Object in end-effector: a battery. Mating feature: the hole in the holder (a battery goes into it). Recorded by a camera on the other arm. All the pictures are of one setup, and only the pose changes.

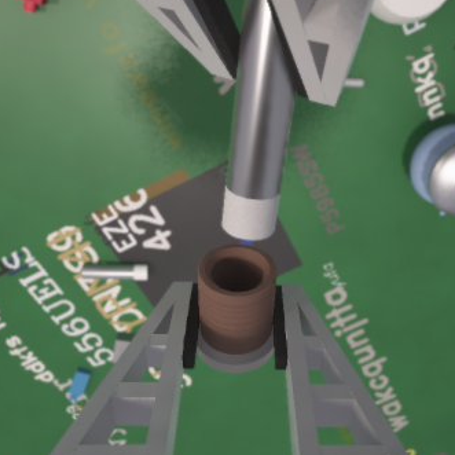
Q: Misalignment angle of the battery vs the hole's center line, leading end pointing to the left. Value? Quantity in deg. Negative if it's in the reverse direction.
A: 4
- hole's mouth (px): [237, 268]
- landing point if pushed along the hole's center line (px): [246, 264]

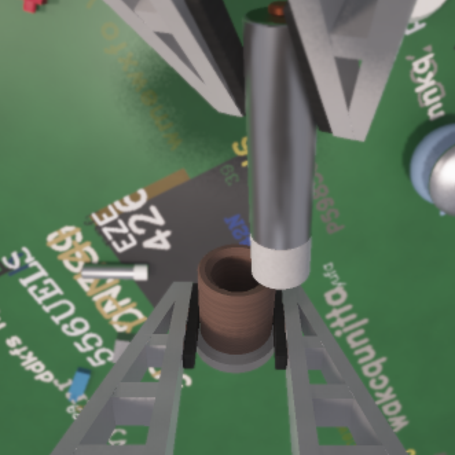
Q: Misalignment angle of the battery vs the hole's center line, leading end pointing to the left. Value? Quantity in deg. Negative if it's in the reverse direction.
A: -4
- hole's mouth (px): [237, 268]
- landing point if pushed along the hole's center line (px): [277, 307]

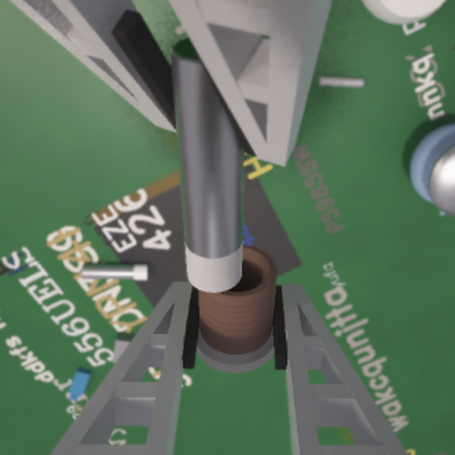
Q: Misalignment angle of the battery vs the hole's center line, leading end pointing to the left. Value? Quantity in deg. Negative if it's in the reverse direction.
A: -1
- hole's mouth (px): [237, 268]
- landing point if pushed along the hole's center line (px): [215, 289]

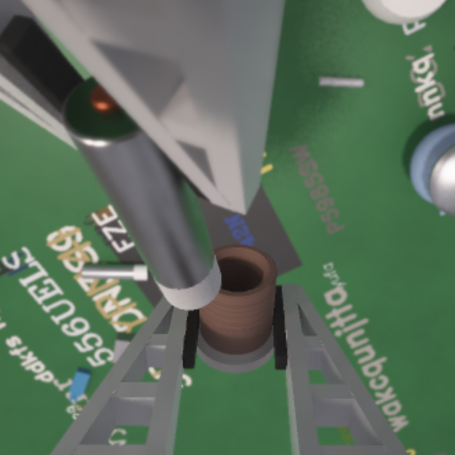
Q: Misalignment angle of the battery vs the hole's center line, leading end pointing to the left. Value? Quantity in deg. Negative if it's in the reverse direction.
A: -8
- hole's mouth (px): [237, 268]
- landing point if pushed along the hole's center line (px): [194, 316]

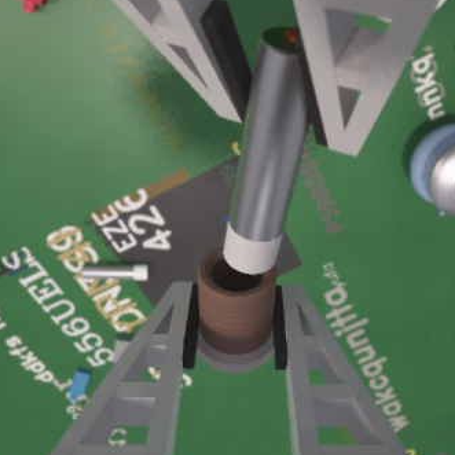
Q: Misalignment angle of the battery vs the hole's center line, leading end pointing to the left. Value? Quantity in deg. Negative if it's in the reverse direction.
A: 7
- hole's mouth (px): [237, 268]
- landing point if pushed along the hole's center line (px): [248, 275]
